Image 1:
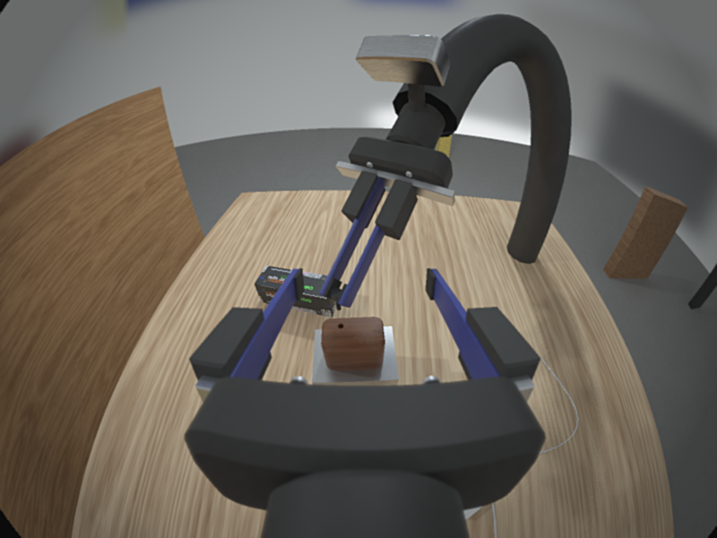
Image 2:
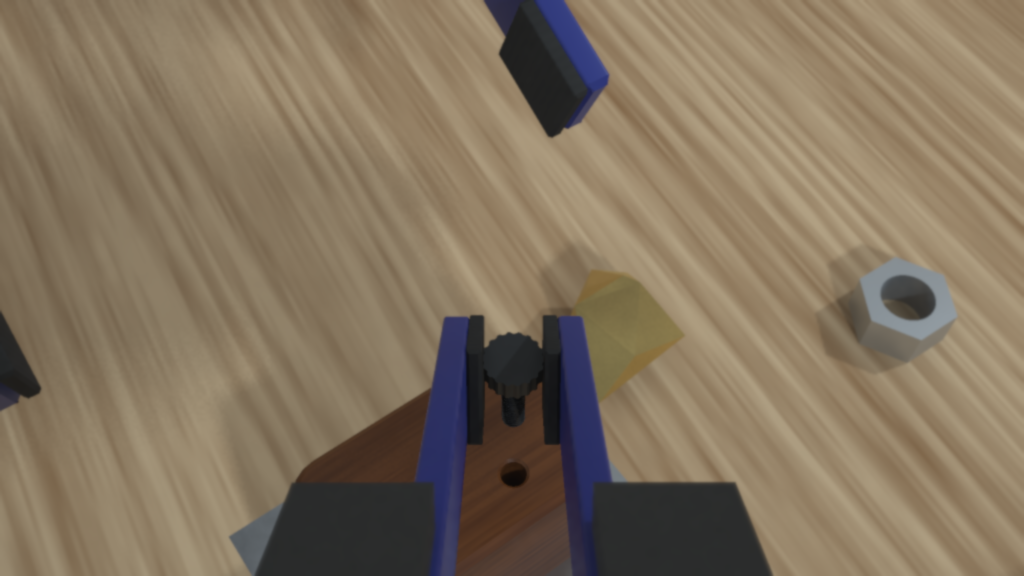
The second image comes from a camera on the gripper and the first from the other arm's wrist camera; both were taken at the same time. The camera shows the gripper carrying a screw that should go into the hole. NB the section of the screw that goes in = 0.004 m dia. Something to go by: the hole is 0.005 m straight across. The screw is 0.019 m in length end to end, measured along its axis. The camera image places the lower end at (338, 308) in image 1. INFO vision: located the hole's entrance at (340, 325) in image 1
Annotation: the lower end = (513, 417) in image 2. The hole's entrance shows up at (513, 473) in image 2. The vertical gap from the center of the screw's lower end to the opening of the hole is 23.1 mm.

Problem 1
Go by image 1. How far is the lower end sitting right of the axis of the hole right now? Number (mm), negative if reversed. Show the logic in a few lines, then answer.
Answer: Lower end at (338, 308), hole at (340, 325)
Gap along the axis ≈ 23.1 mm
Pushed straight in, it lands at (340, 325)
Its miss has a component of 0.2 px right
Scale that way ≈ 1.17 px/mm
Offset = 0.2 / 1.17 = 0.2 mm
So: 0.2
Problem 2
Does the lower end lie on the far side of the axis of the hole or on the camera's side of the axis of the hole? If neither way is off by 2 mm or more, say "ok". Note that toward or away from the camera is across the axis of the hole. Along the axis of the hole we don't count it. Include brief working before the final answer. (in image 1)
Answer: Image 1: lower end at (338, 308), hole at (340, 325)
Image 2: lower end at (513, 417), hole at (513, 473)
Let g be the gap along the axis, d the offset away from image 1's camera, and s the offset to the right in image 1
s ≈ 0.2 mm
In image 1 it looks 13.6 mm out along the axis: 0.58 g + 0.81 d = 13.6
In image 2 it looks 9.2 mm out along the axis: 0.41 g - 0.68 d - 0.61 s = 9.2
Solving: g = 23.1 mm, d = 0.2 mm
So: ok
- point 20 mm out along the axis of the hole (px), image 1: (339, 311)
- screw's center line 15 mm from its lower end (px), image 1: (337, 296)
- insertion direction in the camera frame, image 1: [0.01, 0.75, 0.66]
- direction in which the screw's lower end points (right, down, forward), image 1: [0.01, 0.75, 0.66]
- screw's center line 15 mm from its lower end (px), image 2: (513, 372)
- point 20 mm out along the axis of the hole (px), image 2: (513, 424)
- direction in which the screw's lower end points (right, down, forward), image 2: [0.00, 0.56, 0.83]
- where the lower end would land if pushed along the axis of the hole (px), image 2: (513, 474)
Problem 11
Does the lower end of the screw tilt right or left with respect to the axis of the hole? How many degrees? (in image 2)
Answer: 0 degrees
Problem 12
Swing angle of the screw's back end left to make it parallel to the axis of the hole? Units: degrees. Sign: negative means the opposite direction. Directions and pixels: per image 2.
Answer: 0
